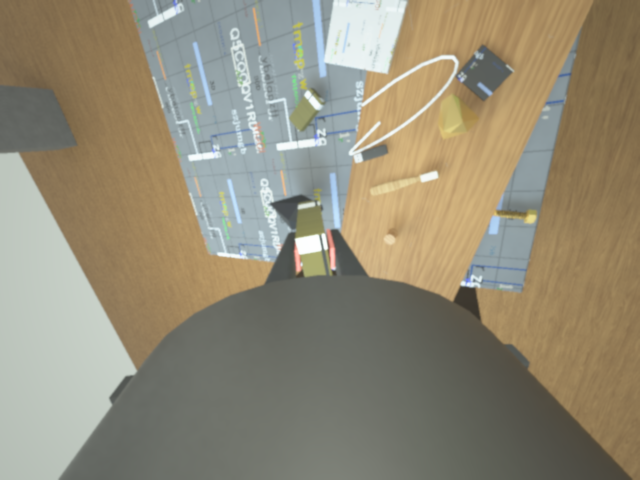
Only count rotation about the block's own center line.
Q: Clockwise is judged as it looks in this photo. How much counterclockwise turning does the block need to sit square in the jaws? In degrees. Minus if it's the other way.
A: -7.1
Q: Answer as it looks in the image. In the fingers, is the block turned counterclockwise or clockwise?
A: Counterclockwise
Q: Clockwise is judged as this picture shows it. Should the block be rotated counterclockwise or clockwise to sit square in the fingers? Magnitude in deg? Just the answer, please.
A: 7.1 deg clockwise
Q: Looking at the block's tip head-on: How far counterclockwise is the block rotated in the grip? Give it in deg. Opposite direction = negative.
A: -7.1
